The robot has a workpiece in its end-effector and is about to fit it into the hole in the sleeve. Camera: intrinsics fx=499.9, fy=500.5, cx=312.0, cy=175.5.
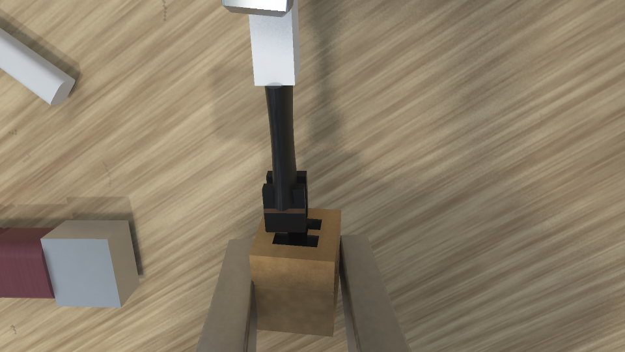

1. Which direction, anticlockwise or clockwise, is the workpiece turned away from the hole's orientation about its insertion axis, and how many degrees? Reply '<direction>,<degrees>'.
anticlockwise,4
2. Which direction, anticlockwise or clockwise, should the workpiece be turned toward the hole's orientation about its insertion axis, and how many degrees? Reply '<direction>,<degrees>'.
clockwise,4
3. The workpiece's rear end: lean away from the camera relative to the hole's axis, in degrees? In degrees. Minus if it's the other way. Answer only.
6
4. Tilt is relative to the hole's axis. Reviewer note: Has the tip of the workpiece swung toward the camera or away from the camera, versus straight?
The tip has swung 6° toward the camera.
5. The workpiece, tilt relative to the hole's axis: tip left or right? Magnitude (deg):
Right, 1°
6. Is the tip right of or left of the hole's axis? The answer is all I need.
Left
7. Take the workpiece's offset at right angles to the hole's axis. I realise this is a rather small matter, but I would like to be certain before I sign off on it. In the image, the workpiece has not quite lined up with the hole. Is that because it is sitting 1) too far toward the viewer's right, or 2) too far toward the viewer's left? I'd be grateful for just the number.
2
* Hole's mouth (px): [297, 231]
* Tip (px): [287, 222]
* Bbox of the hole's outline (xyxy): [272, 216, 321, 247]
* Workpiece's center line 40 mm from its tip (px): [276, 38]
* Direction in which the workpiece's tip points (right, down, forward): [0.03, 0.89, 0.45]
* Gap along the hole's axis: 2 mm
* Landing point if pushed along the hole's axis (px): [288, 230]
